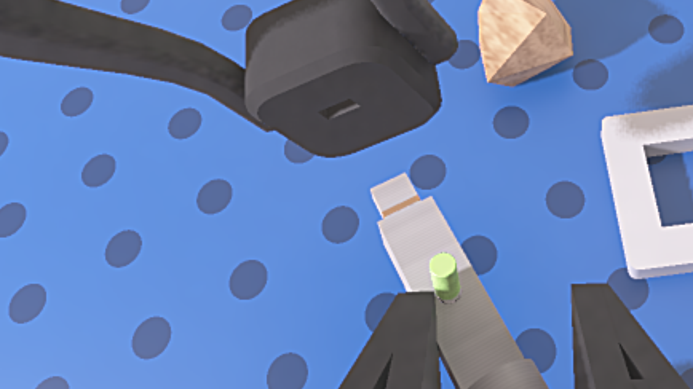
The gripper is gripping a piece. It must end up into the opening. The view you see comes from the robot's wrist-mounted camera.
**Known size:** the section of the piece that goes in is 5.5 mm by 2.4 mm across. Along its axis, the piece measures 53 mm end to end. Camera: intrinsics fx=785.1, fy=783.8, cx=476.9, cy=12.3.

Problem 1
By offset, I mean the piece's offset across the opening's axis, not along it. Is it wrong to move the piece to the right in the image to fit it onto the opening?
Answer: Yes
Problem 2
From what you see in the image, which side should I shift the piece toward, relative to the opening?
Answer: The left
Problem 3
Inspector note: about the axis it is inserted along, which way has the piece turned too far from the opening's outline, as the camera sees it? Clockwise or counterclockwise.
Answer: clockwise
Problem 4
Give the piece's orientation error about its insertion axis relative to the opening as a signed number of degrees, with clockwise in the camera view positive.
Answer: 23°
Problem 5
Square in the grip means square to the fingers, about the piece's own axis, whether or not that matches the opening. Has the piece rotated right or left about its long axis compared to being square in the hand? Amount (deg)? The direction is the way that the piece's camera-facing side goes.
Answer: Left, 1 degree
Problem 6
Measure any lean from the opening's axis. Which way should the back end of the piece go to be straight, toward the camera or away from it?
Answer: Away from the camera, by 11°.
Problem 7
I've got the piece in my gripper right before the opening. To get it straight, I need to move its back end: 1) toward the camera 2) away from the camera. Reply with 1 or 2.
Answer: 2
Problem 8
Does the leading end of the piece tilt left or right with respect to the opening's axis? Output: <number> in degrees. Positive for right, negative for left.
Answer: -17
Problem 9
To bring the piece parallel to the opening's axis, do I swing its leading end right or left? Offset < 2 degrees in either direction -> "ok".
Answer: Right
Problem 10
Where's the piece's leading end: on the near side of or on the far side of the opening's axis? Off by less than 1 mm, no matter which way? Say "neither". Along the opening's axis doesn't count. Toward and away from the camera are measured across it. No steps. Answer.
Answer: Near side
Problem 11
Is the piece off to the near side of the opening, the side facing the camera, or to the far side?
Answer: near
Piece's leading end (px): x=388, y=185
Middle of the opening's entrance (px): x=338, y=109
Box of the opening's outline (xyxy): [317, 98, 360, 119]
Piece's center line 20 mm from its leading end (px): x=450, y=300
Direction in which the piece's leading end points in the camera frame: [-0.46, -0.59, 0.66]
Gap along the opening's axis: 19 mm
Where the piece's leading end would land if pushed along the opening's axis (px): x=374, y=74
